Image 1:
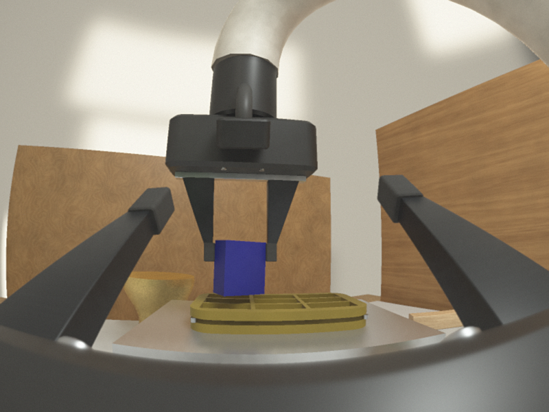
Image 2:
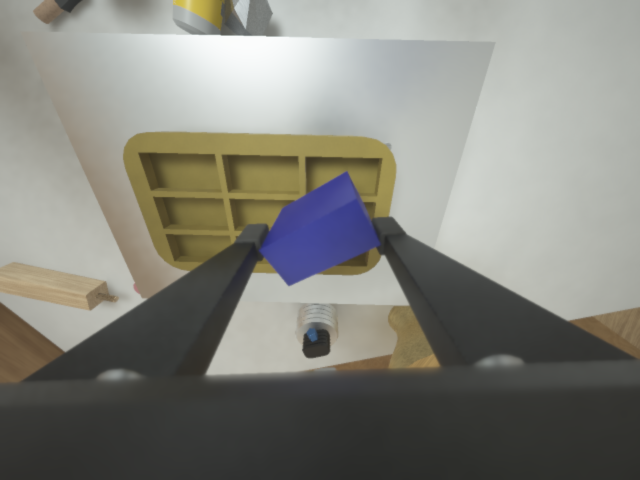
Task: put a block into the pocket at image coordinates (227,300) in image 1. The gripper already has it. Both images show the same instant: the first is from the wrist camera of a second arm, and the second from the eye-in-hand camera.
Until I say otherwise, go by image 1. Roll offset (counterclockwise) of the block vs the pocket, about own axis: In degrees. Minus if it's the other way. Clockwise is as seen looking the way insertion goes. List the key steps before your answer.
Across its leading end, its midline runs from (218, 294) to (258, 292)
Matched to the pocket, that would run from (215, 292) to (262, 294)
So it's rolled about 32° counterclockwise
So: 32
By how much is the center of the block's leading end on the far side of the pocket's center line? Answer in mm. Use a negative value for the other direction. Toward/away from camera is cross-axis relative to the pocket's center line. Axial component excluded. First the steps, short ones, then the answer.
Image 1: leading end at (238, 293), pocket at (227, 300)
Image 2: leading end at (322, 205), pocket at (339, 218)
Let g be the gap along the axis, d the offset away from image 1's camera, and s the offset to the right in image 1
s ≈ 10.9 mm
In image 1 it looks 6.8 mm out along the axis: 0.98 g + 0.19 d = 6.8
In image 2 it looks -8.8 mm out along the axis: 0.37 g + 0.91 d - 0.18 s = -8.8
Solving: g = 9.1 mm, d = -11.2 mm
So: -11.2
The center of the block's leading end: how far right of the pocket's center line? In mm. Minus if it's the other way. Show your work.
Leading end at (238, 293), pocket at (227, 300)
Gap along the axis ≈ 9.1 mm
Pushed straight in, it lands at (238, 303)
Its miss has a component of 11.6 px right
Scale that way ≈ 1.06 px/mm
Offset = 11.6 / 1.06 = 10.9 mm
So: 10.9
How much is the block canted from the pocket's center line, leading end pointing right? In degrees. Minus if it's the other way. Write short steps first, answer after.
Leading end at (238, 293)
30 mm back along its center line: (240, 261)
If it were straight, that would be at (239, 261)
The difference has a component of 0.8 px right
At about 1.09 px/mm, that's 0.8 / 1.09 = 0.7 mm
Its back end leans asin(0.7 / 30) = 1° that way, so its leading end points left
So: -1
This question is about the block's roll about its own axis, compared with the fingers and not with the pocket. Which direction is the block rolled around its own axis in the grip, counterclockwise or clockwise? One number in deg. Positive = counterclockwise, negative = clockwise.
27
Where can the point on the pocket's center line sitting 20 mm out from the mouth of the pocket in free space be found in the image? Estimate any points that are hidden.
(227, 280)
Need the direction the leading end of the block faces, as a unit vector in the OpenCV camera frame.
[-0.04, 0.99, -0.16]
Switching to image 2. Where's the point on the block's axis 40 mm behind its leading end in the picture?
(319, 237)
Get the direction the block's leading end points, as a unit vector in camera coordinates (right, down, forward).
[0.04, -0.47, 0.88]
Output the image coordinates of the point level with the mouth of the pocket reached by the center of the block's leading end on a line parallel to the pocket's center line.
(322, 201)
